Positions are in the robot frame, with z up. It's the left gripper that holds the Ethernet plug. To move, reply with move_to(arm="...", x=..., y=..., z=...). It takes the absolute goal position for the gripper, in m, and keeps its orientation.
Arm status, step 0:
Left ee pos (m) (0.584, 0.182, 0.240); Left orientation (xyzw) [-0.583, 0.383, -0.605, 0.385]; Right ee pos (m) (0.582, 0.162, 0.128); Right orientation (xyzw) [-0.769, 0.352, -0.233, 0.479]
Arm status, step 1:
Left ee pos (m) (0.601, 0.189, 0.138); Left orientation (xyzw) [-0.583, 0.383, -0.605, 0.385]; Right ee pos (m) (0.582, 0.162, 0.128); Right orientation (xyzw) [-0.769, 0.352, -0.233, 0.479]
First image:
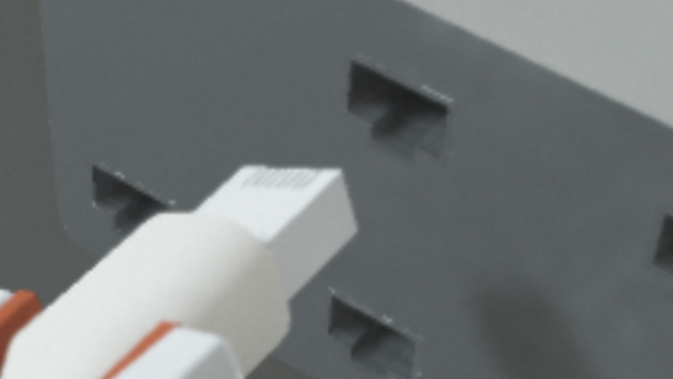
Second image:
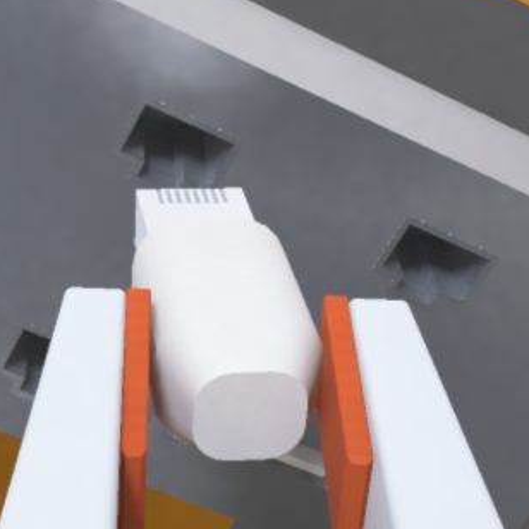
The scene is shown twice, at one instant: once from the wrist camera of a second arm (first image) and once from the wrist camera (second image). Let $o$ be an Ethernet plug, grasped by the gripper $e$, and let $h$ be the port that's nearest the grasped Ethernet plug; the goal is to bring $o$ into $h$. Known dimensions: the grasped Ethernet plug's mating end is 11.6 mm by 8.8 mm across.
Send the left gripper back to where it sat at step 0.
move_to(arm="left", x=0.584, y=0.182, z=0.240)
